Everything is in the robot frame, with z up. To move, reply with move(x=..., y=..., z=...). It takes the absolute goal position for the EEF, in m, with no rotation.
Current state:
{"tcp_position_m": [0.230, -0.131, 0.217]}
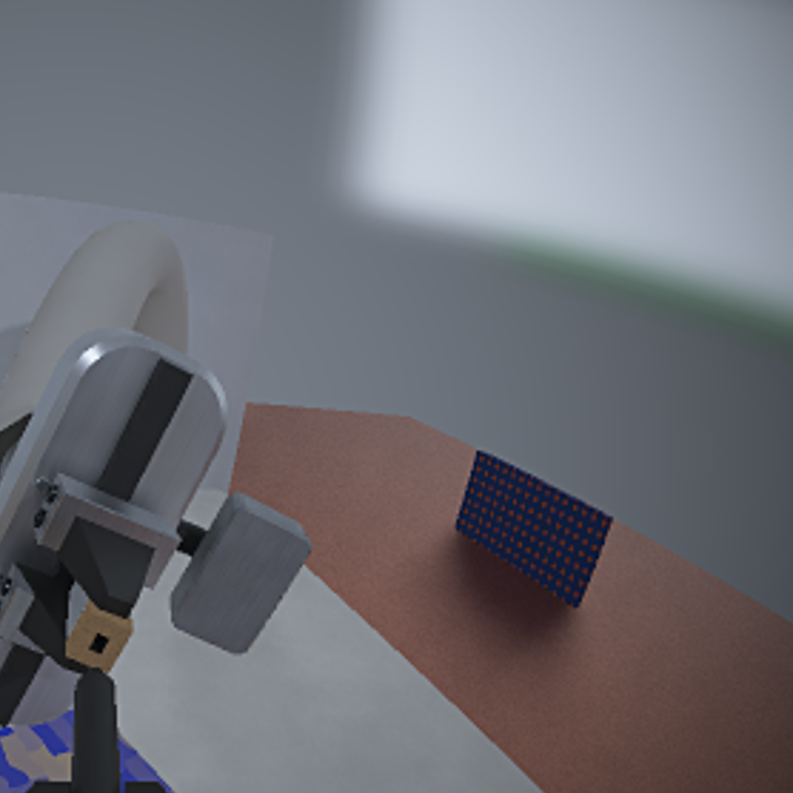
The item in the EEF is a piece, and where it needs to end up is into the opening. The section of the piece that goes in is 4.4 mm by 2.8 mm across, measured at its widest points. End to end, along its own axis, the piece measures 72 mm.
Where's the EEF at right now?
[0.230, -0.131, 0.217]
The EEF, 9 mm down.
move(x=0.230, y=-0.131, z=0.208)
